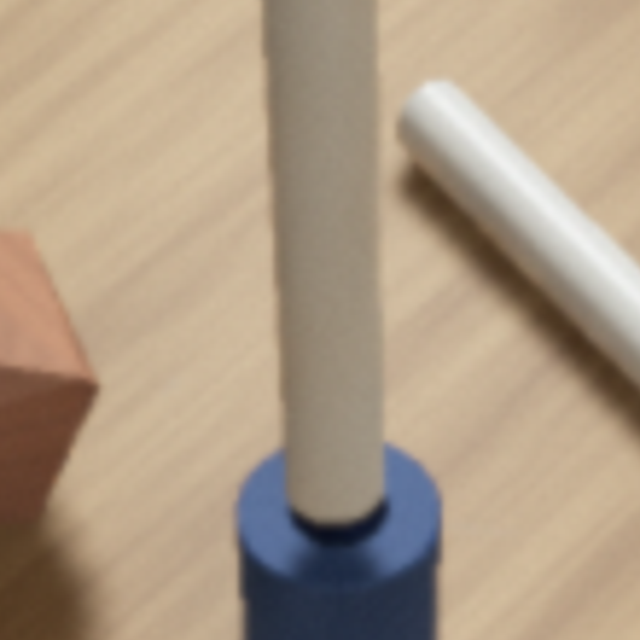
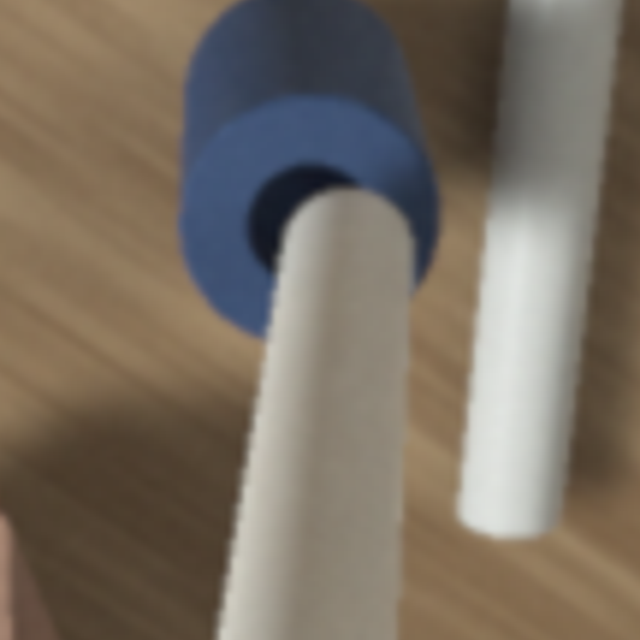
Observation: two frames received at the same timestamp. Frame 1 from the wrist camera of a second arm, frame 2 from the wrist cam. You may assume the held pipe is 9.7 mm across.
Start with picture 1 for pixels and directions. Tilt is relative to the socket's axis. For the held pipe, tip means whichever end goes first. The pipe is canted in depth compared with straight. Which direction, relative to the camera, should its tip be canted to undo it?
Away from the camera

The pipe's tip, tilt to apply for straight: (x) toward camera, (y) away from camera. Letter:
y

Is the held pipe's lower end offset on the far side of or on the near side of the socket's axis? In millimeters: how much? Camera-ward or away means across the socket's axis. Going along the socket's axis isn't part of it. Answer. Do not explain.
Near side, 3 mm

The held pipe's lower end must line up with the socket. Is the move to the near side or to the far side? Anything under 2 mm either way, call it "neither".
Far side

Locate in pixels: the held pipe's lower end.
(334, 486)

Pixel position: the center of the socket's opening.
(338, 509)

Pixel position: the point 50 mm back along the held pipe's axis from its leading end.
(320, 37)

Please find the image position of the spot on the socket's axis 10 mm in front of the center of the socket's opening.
(337, 438)

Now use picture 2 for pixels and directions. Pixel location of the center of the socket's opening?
(309, 224)

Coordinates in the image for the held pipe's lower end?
(347, 250)

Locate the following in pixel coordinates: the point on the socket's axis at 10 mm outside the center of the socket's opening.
(314, 265)

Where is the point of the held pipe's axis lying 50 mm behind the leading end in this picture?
(319, 527)

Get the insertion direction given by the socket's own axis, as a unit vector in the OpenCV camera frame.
[0.08, -0.47, 0.88]

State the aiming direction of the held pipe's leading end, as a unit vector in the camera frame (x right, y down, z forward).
[0.16, -0.49, 0.86]

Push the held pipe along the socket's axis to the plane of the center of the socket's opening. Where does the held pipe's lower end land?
(344, 225)

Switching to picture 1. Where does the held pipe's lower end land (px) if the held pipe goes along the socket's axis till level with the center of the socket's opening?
(335, 529)

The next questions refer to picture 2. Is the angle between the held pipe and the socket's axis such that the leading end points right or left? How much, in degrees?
Right, 5 degrees

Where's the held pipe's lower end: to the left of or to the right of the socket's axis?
Right

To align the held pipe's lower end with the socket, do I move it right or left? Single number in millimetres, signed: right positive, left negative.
-3
